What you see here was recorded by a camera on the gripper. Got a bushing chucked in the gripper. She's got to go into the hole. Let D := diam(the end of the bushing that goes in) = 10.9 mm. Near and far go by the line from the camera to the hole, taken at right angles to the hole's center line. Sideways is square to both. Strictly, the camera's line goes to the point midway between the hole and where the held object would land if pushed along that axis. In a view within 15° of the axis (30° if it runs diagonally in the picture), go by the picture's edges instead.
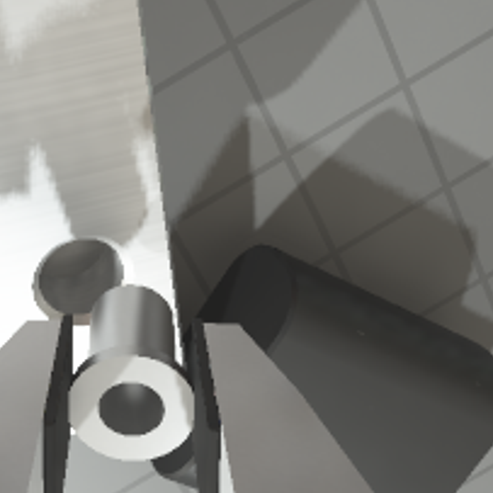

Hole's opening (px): [83, 281]
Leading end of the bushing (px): [132, 320]
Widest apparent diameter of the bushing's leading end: 83 px
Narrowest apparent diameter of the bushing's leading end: 70 px
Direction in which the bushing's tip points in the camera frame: [0.08, -0.38, 0.92]
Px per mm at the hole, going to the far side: 6.1
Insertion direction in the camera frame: [-0.20, -0.37, 0.91]
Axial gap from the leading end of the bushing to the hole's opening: 8.7 mm
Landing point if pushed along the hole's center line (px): [115, 285]
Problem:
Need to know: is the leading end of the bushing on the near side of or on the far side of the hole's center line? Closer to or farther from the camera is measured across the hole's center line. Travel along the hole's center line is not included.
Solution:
Far side
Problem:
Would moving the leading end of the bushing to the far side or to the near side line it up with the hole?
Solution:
Near side
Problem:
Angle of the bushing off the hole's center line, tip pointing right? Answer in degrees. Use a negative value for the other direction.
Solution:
15
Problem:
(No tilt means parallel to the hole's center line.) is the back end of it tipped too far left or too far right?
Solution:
left
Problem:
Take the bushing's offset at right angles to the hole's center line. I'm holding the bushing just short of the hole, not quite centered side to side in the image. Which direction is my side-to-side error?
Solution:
Rightward.
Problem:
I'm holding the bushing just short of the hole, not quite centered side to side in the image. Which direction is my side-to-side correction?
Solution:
Leftward.
